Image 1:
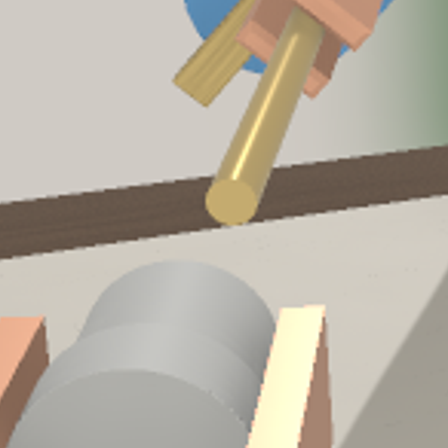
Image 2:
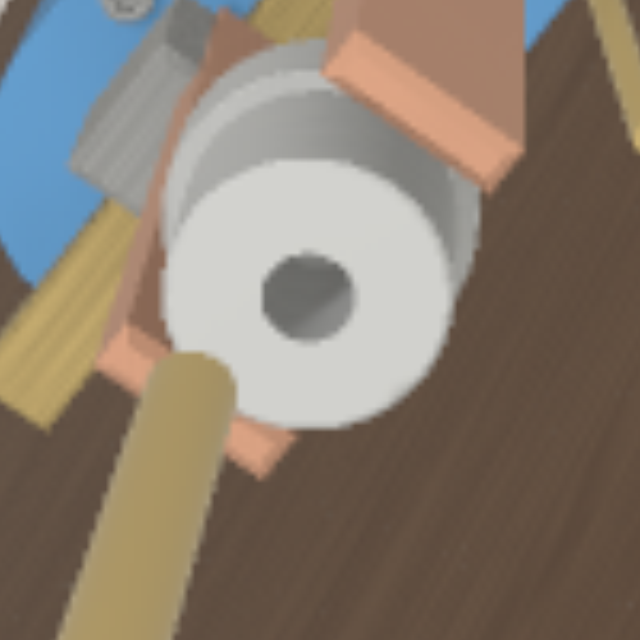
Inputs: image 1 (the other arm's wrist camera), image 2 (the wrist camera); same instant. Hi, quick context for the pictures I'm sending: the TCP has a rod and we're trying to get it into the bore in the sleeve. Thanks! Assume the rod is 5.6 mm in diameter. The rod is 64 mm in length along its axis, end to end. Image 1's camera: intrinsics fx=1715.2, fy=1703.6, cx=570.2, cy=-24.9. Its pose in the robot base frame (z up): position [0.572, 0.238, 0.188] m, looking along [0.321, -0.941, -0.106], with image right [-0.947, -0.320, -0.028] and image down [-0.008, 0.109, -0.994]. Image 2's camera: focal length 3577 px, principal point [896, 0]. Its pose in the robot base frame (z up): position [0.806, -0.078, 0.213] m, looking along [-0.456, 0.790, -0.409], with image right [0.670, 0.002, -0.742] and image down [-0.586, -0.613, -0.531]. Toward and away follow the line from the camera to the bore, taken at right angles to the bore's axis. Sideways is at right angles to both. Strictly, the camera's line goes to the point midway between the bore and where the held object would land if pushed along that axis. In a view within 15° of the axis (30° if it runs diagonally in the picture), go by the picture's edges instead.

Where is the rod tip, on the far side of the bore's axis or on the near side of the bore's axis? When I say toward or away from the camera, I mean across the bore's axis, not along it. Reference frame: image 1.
Near side

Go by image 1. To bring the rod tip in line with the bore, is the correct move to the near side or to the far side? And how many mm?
Far side, 6.0 mm

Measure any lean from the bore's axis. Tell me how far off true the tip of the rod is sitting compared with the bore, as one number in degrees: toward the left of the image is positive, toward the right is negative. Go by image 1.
2°

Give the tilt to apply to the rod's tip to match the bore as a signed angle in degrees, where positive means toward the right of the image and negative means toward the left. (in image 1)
+2°

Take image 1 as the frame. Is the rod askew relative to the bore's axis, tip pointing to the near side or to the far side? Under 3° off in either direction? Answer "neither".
neither

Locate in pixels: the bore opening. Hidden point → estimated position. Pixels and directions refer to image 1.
[182, 346]

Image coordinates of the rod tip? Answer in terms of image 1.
[231, 202]

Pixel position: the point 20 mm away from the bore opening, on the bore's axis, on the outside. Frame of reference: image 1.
[214, 256]

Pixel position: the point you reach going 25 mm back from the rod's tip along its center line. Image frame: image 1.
[267, 117]

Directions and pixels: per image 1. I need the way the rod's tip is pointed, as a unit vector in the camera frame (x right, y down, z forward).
[0.01, 0.29, -0.96]

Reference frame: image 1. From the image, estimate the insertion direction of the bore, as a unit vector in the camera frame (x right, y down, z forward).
[0.05, 0.28, -0.96]

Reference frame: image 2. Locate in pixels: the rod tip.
[190, 394]

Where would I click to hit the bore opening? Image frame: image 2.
[308, 297]

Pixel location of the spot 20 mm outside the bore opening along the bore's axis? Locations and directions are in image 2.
[289, 410]

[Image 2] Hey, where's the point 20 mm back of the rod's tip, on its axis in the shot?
[147, 536]

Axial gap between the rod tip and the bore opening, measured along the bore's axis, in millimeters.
21.8 mm

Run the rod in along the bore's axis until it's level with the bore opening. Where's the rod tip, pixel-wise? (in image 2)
[219, 272]

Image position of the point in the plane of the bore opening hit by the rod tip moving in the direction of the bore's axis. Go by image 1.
[199, 293]

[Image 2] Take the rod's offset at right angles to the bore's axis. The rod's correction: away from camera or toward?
Away from the camera.

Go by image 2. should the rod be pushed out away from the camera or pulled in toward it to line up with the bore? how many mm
pushed out away from the camera, 0.6 mm
